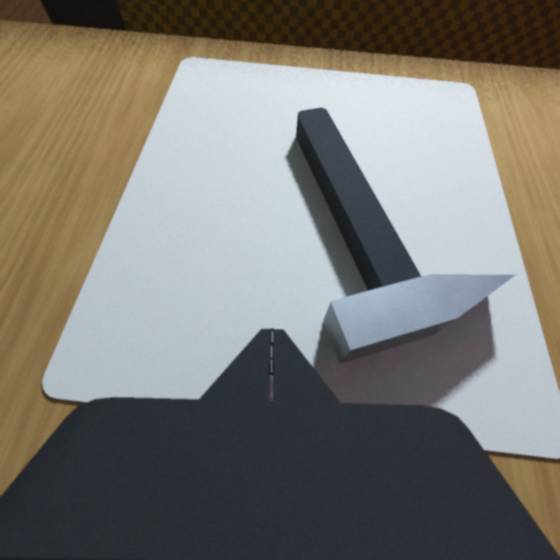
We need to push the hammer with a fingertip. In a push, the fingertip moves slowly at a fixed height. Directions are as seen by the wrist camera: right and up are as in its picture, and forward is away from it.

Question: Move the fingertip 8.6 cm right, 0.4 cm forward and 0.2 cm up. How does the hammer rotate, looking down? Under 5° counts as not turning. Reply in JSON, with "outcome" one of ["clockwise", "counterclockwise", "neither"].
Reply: {"outcome": "counterclockwise"}

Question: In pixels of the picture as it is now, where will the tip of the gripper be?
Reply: (428, 329)

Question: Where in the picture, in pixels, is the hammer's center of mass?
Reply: (399, 300)
